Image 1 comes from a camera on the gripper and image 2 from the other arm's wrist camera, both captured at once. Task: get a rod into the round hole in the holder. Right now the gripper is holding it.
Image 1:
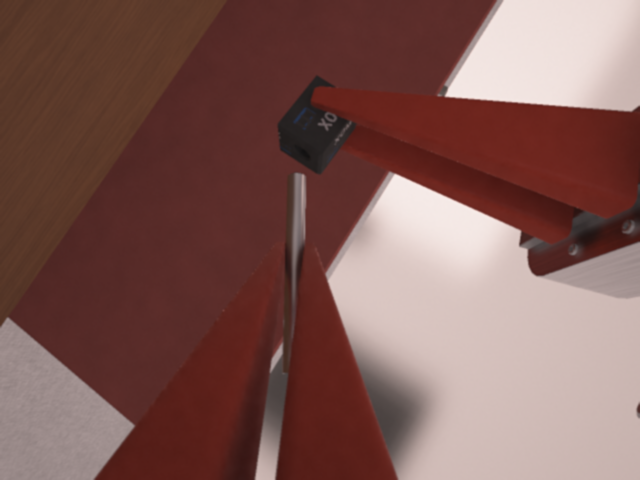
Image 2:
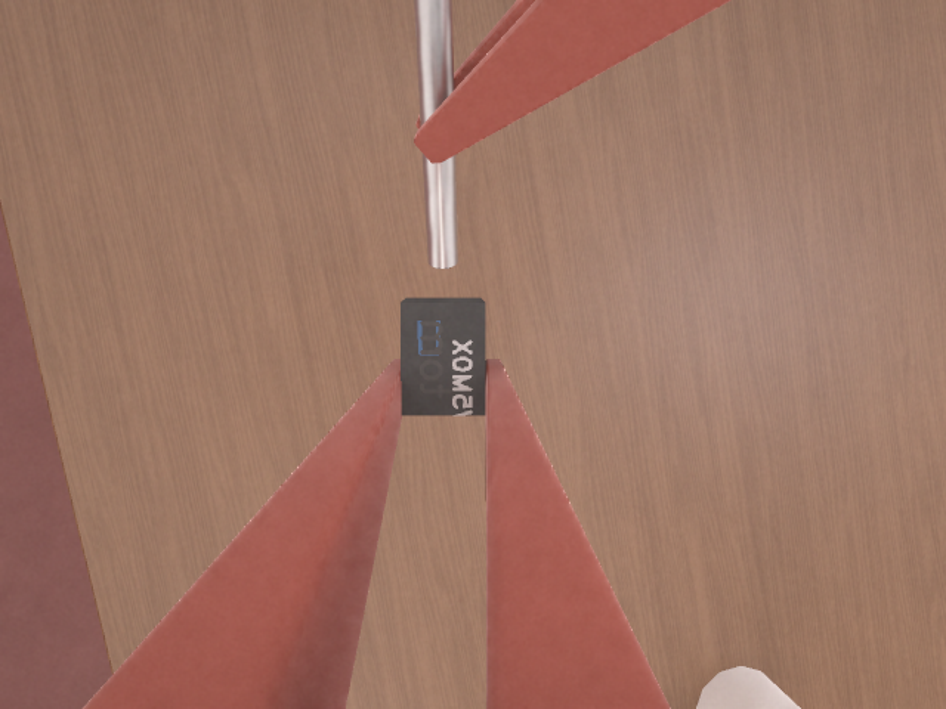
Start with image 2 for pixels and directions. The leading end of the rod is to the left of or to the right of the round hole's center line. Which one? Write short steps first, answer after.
Tip at [442, 262], round hole at [451, 298]
Gap along the axis ≈ 8.7 mm
Pushed straight in, it lands at [443, 298]
Its miss has a component of 8.4 px left
Scale that way ≈ 4.04 px/mm
Offset = 8.4 / 4.04 = 2.1 mm
=> left
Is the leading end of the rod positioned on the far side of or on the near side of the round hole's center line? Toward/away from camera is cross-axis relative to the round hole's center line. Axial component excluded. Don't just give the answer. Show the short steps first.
Image 2: tip at [442, 262], round hole at [451, 298]
Image 1: tip at [296, 176], round hole at [301, 152]
Let g be the gap along the axis, d the offset away from image 2's camera, and s the offset to the right in image 2
s ≈ -2.1 mm
In image 2 it looks 8.8 mm out along the axis: 1.0 g - 0.02 d = 8.8
In image 1 it looks 4.1 mm across the axis (right is positive): -0.95 d - 0.33 s = 4.1
Solving: g = 8.7 mm, d = -3.6 mm
=> near side
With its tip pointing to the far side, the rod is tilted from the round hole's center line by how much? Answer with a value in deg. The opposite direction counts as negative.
34
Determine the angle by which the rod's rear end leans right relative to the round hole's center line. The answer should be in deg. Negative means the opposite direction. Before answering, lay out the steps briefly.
Tip at [442, 262]
50 mm back along its center line: [434, 40]
If it were straight, that would be at [442, 52]
The difference has a component of 6.0 px left
At about 4.58 px/mm, that's 6.0 / 4.58 = 1.3 mm
Its rear end leans asin(1.3 / 50) = 1° that way, so its tip points right
=> -1
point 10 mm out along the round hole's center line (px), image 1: [286, 171]
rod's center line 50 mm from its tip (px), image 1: [293, 300]
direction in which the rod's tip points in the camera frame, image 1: [0.00, -0.96, 0.27]
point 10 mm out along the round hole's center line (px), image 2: [451, 258]
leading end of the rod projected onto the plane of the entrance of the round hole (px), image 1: [308, 159]
